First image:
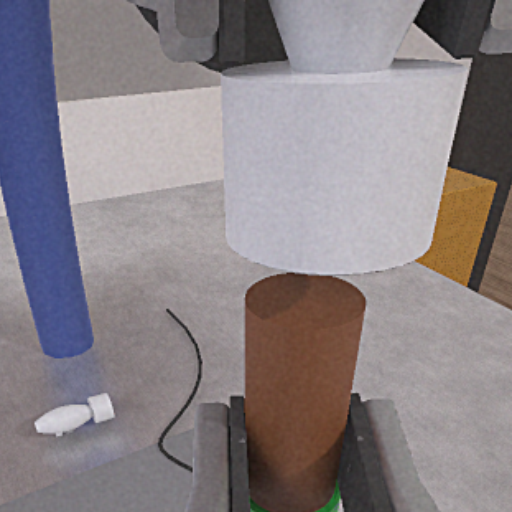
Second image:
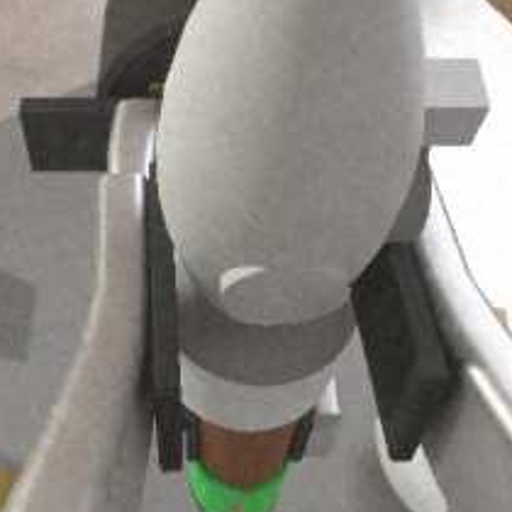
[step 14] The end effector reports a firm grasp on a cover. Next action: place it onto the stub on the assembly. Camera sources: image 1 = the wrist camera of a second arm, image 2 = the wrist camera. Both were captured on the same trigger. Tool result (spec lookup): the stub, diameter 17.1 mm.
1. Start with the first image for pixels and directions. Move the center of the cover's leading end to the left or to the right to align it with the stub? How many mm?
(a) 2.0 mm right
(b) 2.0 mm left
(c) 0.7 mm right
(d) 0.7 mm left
b

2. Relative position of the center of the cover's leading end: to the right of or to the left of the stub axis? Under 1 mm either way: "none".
right

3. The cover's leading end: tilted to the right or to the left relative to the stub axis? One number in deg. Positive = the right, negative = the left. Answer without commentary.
1
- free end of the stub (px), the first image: (304, 298)
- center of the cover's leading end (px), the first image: (325, 235)
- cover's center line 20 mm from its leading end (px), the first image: (341, 49)
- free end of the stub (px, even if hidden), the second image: (255, 367)
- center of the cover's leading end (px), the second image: (246, 342)
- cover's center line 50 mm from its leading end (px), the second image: (286, 132)
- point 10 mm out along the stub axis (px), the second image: (260, 339)
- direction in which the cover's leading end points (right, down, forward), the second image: [0.01, 0.54, 0.84]
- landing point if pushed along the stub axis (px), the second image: (242, 366)
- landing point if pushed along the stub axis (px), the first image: (319, 298)
